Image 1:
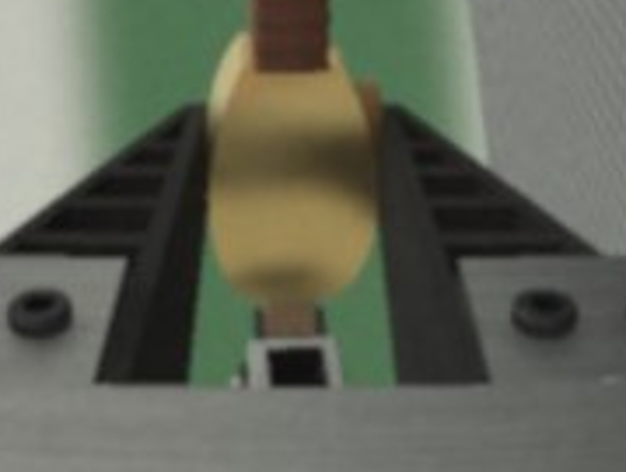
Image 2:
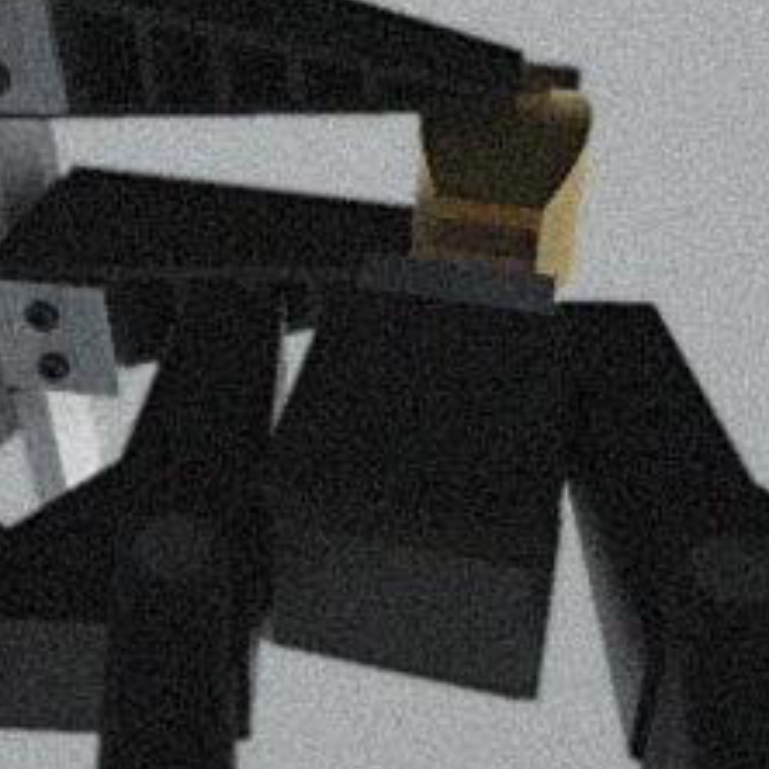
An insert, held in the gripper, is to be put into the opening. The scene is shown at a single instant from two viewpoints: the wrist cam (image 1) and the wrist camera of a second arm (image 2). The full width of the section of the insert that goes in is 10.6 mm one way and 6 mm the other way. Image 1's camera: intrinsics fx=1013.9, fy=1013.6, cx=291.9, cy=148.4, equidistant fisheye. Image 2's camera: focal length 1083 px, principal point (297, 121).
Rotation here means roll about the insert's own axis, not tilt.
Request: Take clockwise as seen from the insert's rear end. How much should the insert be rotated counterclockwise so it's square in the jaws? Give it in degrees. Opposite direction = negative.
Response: -5

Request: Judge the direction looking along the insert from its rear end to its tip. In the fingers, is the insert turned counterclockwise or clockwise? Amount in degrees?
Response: counterclockwise, 5°

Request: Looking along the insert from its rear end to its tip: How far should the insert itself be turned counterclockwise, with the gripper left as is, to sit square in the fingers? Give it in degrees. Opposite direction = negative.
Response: -5
